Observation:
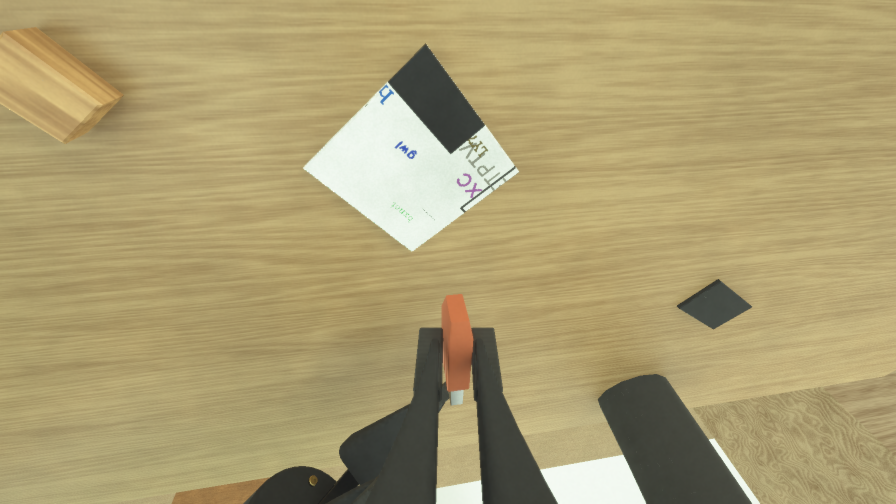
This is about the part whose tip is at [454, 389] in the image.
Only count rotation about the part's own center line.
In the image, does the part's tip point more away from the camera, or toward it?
Away

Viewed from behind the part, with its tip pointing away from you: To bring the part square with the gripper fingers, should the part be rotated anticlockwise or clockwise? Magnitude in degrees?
9° clockwise

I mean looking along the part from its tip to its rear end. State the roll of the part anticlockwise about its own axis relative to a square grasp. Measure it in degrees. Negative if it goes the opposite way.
-9

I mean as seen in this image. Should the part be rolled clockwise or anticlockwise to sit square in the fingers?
Clockwise
